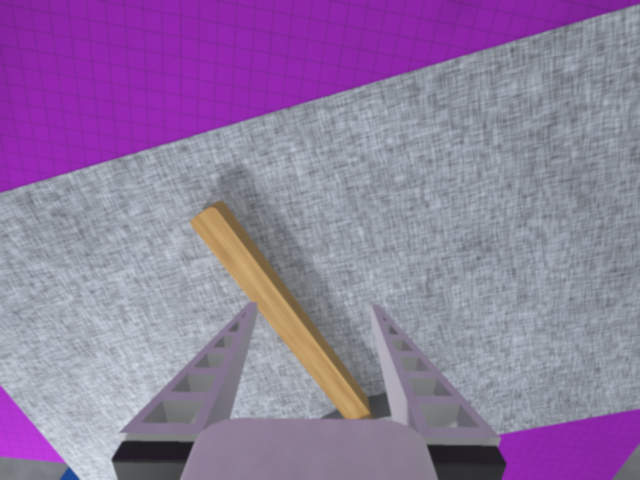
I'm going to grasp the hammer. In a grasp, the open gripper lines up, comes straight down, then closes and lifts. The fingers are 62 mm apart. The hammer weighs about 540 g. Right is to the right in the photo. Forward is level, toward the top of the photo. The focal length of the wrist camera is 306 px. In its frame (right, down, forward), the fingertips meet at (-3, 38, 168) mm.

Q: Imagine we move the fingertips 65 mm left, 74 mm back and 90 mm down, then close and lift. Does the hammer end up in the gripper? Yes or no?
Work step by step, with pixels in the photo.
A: Open fingertips: (210, 321) and (278, 323)
Their height above the table: 7 mm
Way in: a finger hits the hammer at (282, 329).
Answer: No
